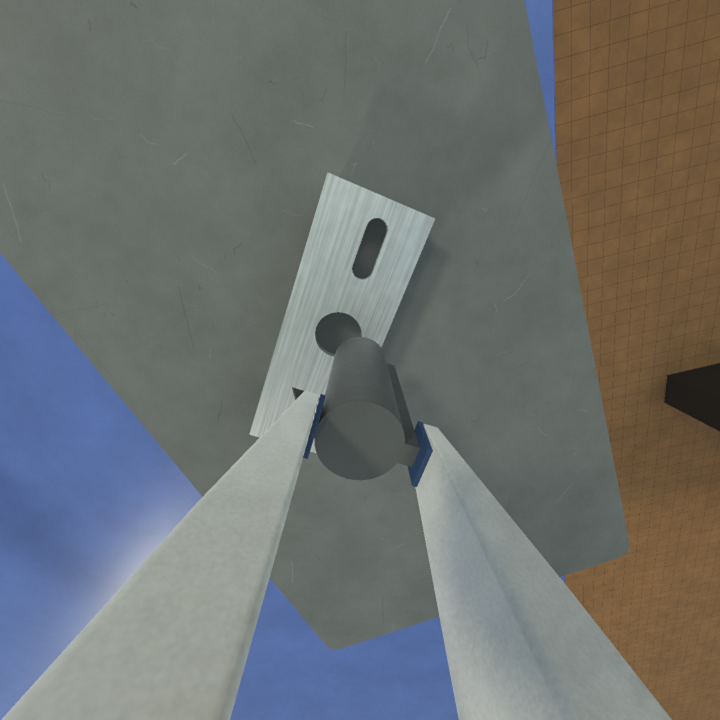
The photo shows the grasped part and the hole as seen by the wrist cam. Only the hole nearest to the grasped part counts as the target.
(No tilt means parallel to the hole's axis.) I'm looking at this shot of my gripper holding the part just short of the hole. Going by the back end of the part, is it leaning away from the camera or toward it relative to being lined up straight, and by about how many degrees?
Toward the camera, 3°
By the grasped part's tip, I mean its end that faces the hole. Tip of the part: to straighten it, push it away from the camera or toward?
Toward
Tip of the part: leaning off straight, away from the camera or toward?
Away
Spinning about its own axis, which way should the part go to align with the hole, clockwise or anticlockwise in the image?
It should go clockwise.
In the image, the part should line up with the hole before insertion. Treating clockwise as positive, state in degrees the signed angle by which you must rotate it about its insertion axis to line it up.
+3°
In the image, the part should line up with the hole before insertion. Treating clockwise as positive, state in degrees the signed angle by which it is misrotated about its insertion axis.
-3°
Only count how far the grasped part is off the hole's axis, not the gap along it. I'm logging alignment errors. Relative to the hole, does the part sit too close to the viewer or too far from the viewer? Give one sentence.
It sits too far from the viewer.
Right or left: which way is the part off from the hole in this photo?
It's off to the right.
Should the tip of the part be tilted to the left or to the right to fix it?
The tip should be tilted to the left.
